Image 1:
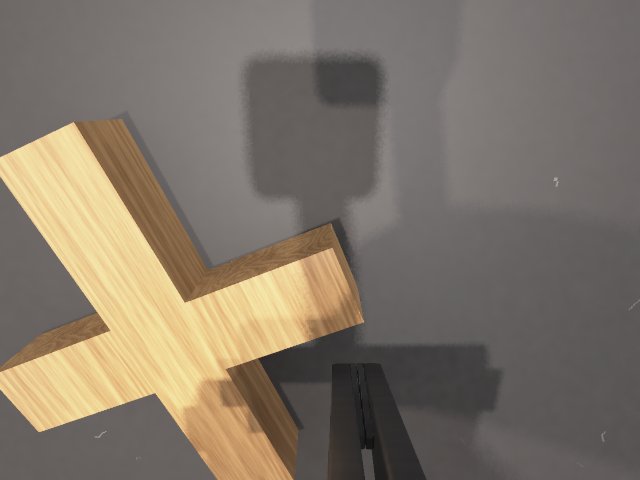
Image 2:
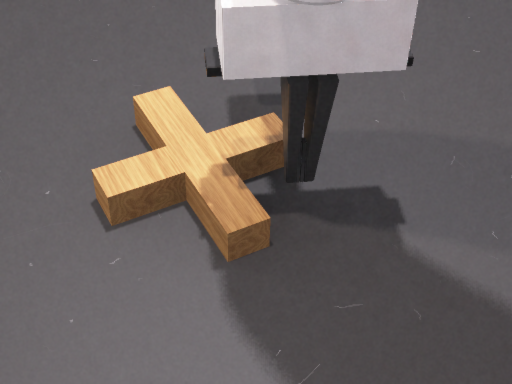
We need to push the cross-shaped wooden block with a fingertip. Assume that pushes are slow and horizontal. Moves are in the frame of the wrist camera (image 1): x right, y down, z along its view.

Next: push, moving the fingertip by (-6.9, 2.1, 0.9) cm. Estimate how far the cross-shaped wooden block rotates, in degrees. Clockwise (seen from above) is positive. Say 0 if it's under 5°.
37
